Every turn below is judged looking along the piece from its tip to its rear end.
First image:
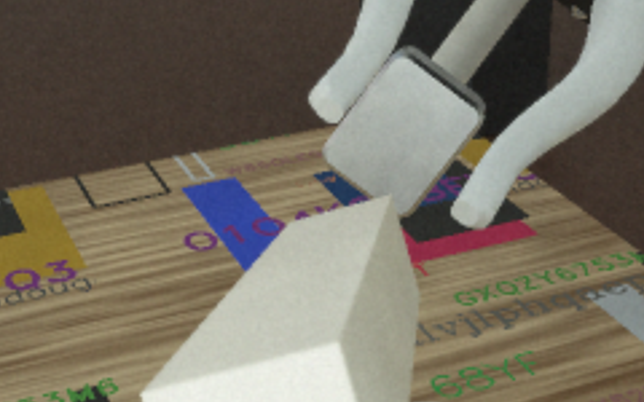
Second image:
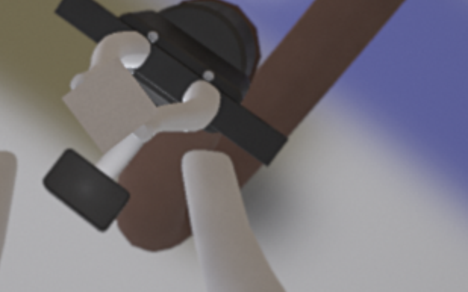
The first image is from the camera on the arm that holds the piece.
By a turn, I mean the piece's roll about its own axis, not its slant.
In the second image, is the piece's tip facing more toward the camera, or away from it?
Toward
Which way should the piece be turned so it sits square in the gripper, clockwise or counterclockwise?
Counterclockwise
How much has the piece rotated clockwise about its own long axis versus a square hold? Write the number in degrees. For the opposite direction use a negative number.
16.2
